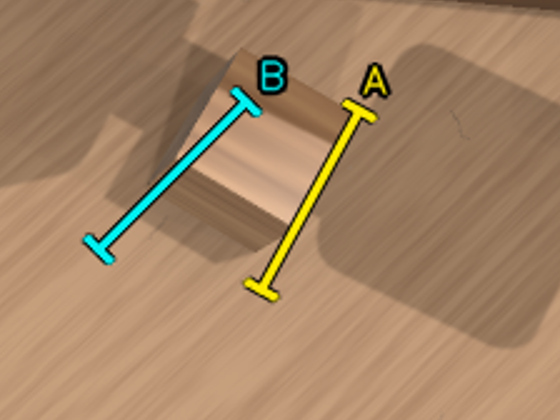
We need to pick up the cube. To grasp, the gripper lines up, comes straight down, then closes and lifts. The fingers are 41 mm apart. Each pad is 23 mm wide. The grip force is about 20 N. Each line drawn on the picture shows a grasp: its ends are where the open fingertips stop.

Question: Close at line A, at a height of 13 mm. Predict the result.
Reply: It's held firmly, and lifts cleanly.
